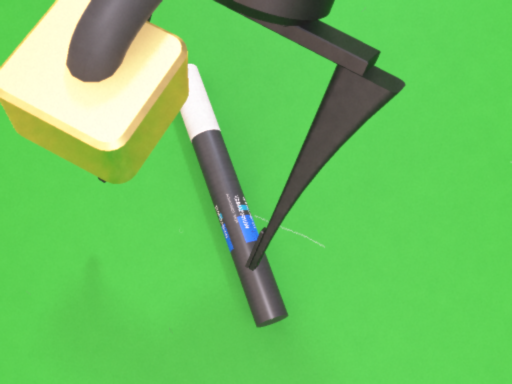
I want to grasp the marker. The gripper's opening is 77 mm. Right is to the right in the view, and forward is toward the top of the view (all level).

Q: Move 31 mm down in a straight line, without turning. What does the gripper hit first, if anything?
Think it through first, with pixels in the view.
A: Path of the gripper's tip: (175, 222) to (182, 240)
Height above the table: 30 mm to -1 mm
After 13 mm, a finger hits the marker at (252, 271).
Answer: The marker
